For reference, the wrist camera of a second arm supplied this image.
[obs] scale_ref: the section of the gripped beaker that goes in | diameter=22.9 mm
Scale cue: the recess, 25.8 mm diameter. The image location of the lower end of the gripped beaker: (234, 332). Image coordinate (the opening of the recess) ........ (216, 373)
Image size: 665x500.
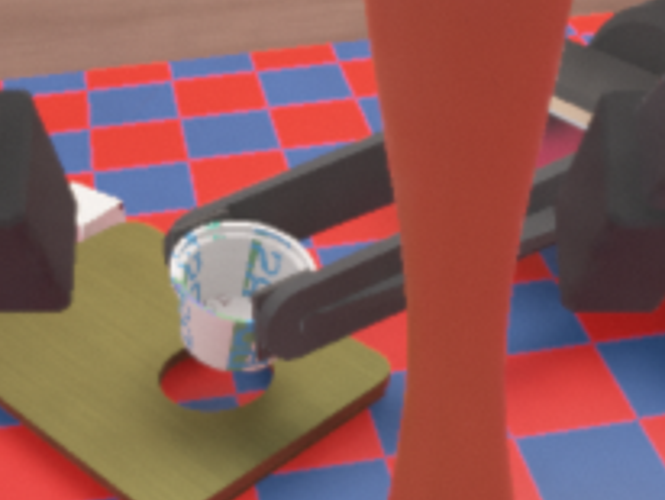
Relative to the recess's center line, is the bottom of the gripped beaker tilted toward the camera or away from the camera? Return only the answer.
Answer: away

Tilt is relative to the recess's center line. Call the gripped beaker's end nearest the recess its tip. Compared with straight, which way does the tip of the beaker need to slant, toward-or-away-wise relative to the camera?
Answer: Toward the camera

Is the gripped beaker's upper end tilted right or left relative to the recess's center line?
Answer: right

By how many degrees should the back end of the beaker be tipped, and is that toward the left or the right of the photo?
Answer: 11°, toward the left.

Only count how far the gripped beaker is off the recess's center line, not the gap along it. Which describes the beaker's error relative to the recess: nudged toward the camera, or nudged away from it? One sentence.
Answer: It's nudged toward the camera.

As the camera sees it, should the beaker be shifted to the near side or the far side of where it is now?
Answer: the far side
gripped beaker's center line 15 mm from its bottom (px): (242, 282)
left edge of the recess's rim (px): (158, 379)
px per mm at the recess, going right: 4.5
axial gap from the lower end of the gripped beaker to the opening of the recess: 12 mm
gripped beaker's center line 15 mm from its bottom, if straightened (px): (228, 274)
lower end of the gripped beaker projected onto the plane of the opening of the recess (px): (238, 376)
